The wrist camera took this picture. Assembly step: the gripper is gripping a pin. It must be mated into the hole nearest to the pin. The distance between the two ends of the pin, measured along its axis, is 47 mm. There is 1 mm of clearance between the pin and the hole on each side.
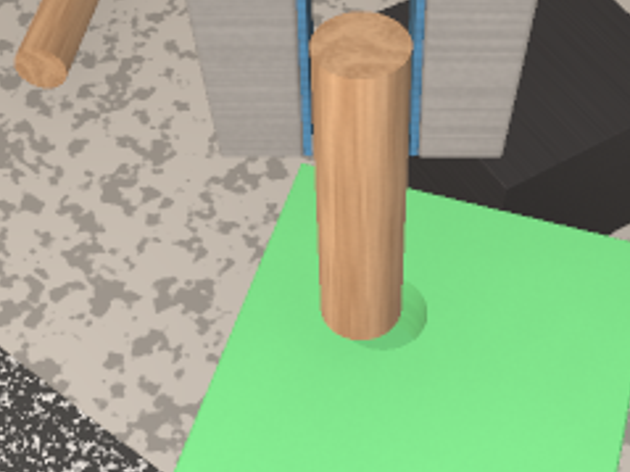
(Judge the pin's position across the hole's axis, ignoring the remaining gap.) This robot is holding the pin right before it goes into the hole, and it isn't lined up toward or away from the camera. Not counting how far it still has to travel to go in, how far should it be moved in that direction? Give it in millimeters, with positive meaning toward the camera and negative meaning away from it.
-3.2 mm

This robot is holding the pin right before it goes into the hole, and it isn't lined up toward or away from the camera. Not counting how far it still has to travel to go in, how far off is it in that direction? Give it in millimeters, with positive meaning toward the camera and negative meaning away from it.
+3.2 mm

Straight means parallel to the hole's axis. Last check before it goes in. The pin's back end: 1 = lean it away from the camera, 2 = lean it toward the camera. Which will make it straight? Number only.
2

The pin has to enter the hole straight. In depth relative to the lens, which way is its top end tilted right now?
Away from the lens

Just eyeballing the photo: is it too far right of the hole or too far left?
It's too far left.

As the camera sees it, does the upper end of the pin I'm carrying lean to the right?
No
